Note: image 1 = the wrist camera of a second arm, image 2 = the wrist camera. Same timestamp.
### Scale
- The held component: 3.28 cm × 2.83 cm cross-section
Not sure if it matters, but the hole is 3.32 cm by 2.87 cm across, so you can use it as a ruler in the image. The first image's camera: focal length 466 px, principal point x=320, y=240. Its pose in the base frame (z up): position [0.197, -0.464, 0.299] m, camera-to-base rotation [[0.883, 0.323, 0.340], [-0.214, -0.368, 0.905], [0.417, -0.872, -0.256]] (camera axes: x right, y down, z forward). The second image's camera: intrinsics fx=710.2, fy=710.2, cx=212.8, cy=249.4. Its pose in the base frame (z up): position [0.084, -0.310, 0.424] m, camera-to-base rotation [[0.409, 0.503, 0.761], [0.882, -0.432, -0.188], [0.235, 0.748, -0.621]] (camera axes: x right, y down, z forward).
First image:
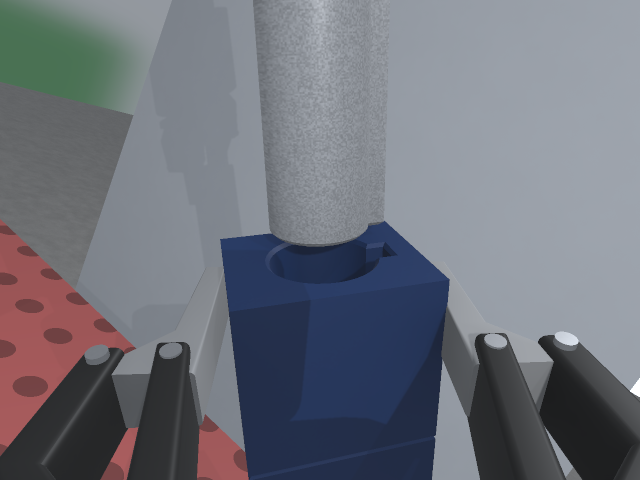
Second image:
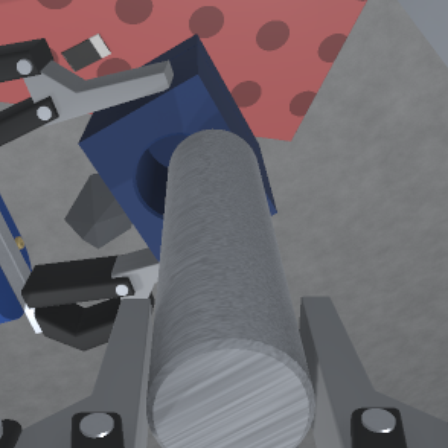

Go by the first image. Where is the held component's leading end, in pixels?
x=318, y=228
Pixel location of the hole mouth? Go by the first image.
x=322, y=257
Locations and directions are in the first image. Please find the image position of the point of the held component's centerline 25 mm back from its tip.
x=316, y=141
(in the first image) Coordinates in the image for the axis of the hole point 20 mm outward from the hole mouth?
x=320, y=185
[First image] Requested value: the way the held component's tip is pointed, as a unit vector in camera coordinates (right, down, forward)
[0.03, 0.92, 0.38]
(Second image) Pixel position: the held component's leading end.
x=213, y=171
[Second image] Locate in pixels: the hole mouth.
x=180, y=179
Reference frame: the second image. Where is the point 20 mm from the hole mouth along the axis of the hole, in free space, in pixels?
x=179, y=202
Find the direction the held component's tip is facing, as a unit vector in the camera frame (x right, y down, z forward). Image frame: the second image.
[-0.02, -0.44, 0.90]
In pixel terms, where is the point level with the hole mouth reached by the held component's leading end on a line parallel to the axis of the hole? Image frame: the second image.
x=213, y=167
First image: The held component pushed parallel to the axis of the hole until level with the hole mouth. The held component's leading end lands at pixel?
x=319, y=241
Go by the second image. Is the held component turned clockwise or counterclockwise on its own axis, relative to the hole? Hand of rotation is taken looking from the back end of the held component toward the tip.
Counterclockwise
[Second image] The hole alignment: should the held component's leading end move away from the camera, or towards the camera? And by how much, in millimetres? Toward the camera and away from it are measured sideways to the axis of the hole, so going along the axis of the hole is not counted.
3.8 mm away
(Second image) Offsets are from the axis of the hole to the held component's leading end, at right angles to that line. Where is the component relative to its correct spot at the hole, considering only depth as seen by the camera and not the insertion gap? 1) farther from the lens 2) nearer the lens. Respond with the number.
2
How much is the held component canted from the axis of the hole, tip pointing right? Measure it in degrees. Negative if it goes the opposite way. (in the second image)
0
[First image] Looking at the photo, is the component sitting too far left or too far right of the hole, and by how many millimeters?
Too far left, 0.7 mm
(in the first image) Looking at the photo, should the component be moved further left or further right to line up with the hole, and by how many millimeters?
Further right, 0.7 mm
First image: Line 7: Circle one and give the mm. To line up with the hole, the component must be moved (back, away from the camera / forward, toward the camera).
Forward, toward the camera, 11.2 mm
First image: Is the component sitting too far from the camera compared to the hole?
Yes
